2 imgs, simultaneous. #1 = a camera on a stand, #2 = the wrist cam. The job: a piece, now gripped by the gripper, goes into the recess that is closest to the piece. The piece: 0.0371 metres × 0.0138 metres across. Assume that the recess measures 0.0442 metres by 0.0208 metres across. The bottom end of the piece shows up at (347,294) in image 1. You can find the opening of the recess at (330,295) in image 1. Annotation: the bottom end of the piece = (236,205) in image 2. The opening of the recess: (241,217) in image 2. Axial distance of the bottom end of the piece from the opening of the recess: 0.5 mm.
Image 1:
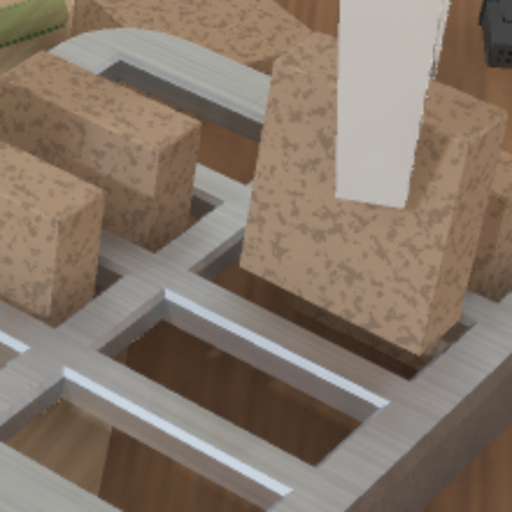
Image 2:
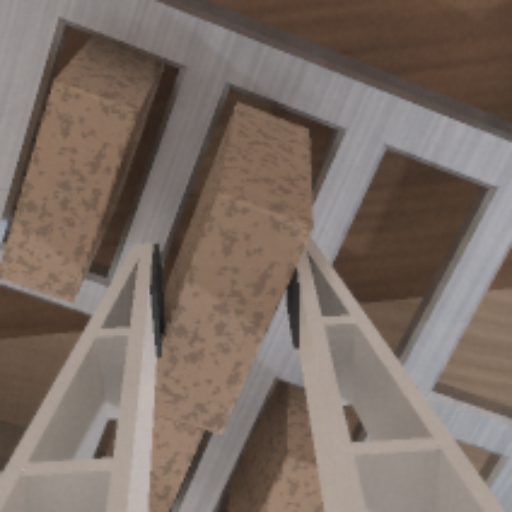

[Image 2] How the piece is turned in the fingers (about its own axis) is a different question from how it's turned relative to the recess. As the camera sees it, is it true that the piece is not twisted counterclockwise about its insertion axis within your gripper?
Yes
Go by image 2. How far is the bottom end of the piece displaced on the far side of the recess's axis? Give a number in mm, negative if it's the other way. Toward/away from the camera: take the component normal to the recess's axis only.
-2.6
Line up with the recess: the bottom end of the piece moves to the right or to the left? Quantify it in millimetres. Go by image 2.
right, 1.1 mm
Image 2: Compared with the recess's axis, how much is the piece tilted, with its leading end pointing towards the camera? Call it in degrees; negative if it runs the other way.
0
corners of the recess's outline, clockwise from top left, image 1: (195,270), (258,221), (469,321), (409,376)
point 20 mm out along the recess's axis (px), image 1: (348,204)
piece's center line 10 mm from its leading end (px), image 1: (356,249)
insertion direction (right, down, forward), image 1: [-0.02, 0.80, 0.60]
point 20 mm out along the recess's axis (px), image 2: (235,264)
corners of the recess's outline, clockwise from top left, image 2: (229,89), (339,132), (251,331), (151,296)
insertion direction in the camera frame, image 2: [0.01, -0.44, 0.90]
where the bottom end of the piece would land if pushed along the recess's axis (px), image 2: (237,204)
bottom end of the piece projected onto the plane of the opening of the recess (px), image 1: (346,296)
